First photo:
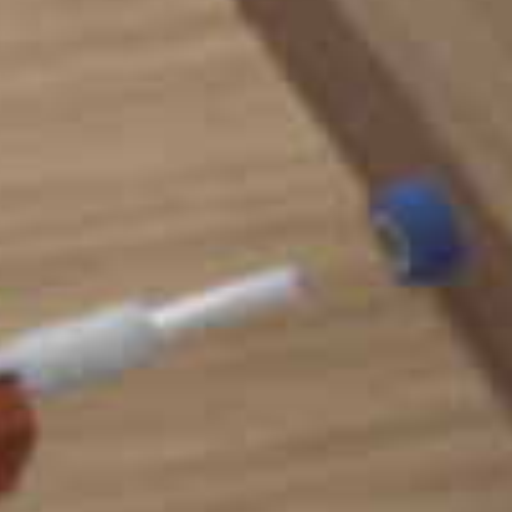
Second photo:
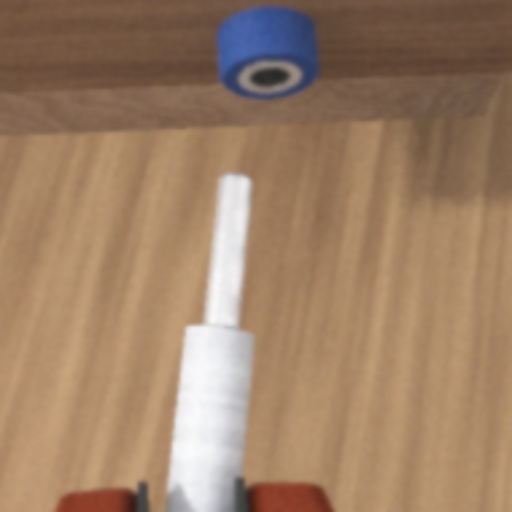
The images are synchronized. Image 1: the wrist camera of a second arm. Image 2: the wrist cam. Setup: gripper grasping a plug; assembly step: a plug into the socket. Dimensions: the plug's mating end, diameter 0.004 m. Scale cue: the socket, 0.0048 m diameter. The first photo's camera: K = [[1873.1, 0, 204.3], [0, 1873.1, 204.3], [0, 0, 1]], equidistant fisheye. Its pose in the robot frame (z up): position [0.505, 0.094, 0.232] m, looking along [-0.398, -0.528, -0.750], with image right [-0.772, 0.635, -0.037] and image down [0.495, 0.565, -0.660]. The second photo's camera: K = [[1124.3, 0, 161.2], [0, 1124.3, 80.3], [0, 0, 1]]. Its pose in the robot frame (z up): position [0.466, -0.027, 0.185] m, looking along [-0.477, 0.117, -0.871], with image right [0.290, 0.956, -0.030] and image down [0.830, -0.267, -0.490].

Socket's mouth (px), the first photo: (391, 242)
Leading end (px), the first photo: (299, 281)
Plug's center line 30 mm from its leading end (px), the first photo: (48, 364)
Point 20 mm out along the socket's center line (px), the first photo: (227, 305)
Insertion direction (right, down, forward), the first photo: [0.91, -0.33, 0.25]
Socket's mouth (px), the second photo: (269, 77)
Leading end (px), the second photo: (236, 175)
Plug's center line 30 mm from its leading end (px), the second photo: (208, 446)
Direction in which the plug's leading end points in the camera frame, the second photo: [0.12, -0.93, 0.35]
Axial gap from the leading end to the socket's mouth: 9.3 mm
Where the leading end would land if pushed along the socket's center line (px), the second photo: (231, 105)
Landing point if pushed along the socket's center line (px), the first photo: (371, 253)

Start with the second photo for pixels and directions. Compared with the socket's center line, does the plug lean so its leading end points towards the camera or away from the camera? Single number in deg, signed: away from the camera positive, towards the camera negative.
-8

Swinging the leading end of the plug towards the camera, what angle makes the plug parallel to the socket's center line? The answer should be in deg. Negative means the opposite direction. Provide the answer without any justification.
-8

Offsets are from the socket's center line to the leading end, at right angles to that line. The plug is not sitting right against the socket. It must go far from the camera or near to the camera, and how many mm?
Near to the camera, by 6.1 mm.

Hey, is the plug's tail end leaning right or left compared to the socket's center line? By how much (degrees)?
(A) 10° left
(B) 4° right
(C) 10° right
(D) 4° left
A

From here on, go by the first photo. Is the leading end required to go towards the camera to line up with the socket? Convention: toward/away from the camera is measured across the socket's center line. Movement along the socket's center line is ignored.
Yes

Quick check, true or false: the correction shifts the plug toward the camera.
True

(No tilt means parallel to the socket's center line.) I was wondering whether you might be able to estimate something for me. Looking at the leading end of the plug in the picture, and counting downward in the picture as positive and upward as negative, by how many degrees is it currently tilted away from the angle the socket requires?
+2°

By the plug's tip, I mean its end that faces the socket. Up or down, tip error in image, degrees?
Down 2°
